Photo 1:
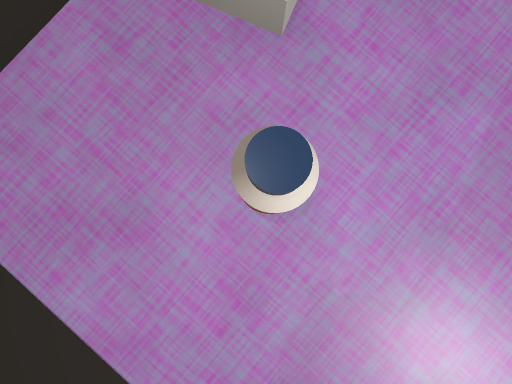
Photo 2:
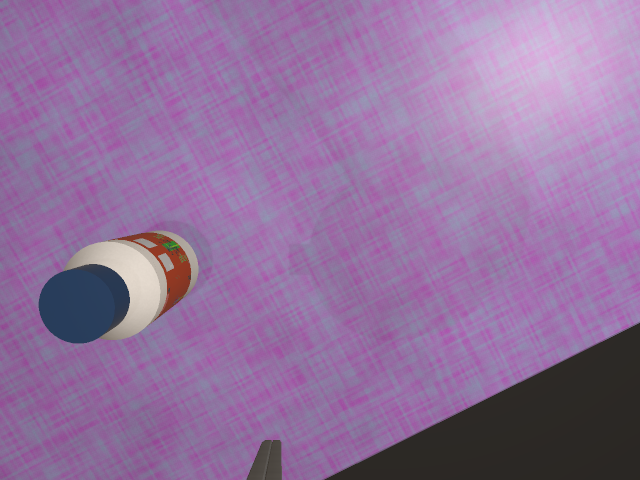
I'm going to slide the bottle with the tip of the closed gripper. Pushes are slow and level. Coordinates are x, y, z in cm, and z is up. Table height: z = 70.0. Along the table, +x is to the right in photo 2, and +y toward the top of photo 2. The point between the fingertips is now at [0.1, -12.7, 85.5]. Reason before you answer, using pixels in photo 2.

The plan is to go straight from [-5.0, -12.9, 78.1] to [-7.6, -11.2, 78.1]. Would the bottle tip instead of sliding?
Center of mass: [132, 281]
Path: [158, 347] to [89, 303]
The push is 8.1 cm up, and the edge of the base is 2.1 cm past the center of mass.
Tipping takes table friction over about 0.3, and most tables have more.
Answer: Yes
